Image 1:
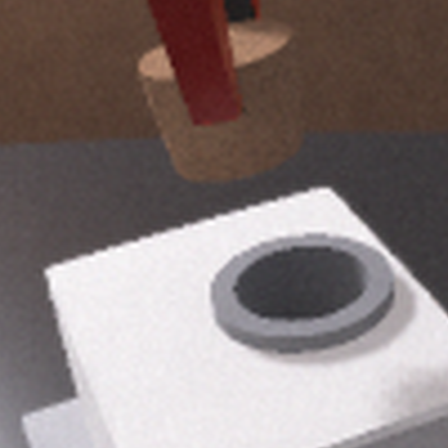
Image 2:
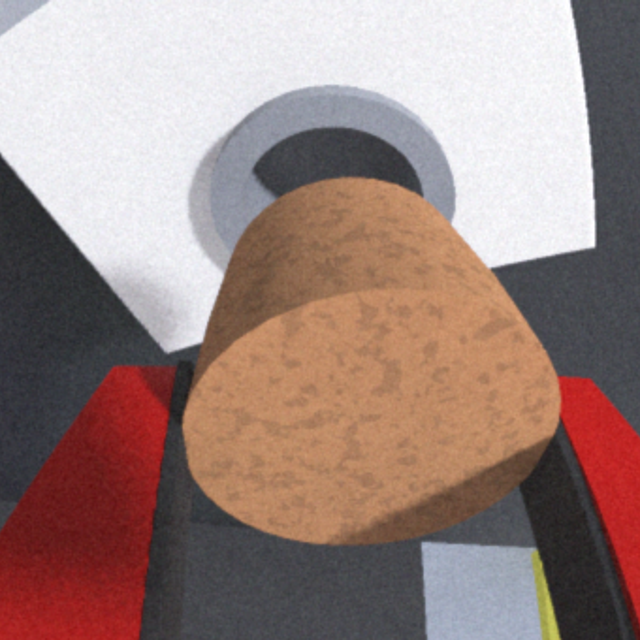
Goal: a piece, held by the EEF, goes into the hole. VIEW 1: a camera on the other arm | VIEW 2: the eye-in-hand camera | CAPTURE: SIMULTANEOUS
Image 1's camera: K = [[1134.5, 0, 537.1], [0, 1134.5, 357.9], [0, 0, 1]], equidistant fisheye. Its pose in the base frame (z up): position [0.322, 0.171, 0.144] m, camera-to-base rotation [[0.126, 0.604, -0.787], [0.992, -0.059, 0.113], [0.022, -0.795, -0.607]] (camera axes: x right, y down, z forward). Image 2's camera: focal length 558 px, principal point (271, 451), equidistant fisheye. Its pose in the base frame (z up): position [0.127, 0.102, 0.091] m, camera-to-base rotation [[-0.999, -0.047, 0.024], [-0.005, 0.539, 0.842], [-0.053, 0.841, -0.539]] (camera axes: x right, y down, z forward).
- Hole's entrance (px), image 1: (301, 281)
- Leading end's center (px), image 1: (239, 152)
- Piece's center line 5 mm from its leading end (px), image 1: (233, 129)
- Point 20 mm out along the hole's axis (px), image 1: (292, 198)
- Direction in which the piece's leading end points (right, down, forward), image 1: [0.10, 0.81, 0.57]
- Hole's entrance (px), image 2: (333, 207)
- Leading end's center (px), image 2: (348, 287)
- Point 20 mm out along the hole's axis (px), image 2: (337, 287)
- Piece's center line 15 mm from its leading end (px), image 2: (365, 385)
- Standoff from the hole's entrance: 31.2 mm
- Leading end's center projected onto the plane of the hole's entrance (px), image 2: (337, 155)
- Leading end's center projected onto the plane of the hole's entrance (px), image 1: (256, 284)
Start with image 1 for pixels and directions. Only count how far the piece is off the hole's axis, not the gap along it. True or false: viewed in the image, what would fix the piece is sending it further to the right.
True
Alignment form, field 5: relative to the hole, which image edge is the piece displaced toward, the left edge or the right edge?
Left edge
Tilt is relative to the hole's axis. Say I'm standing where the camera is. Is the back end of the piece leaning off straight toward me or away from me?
Away
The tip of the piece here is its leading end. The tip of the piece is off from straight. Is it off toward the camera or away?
toward
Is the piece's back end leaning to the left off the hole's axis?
Yes
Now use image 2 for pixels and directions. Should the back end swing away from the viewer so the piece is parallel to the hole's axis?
Yes
